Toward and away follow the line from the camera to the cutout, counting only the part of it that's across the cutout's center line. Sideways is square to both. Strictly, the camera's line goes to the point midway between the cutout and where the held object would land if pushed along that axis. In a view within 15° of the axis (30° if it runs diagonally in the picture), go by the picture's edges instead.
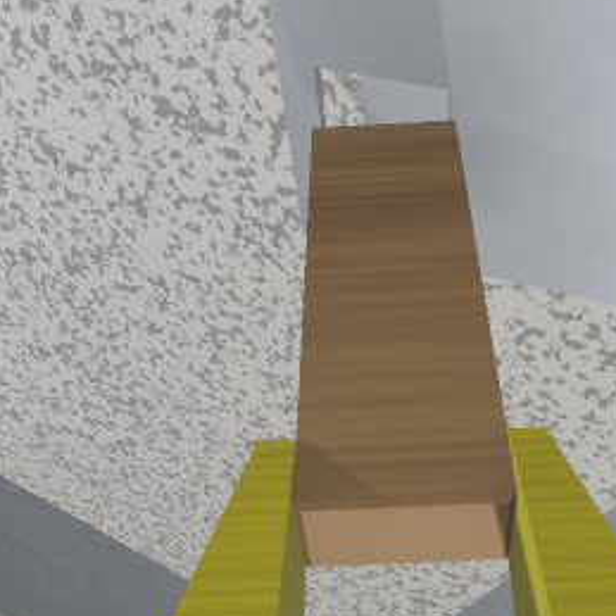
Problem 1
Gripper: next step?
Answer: Swing the held rectangular peg's tail end 16.9° left and 18.2° farther from the camera, pivoting on its tip. Move the held rectangular peg 6.6 mm left and 0.7 mm closer to the camera. Then guide it straight in.
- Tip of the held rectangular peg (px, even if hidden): [384, 155]
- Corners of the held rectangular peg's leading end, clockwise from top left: [317, 130], [449, 123], [448, 180], [323, 186]
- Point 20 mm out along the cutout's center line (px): [349, 157]
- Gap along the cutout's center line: 10.5 mm
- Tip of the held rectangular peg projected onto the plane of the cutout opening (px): [400, 132]
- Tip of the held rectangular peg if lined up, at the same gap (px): [365, 136]
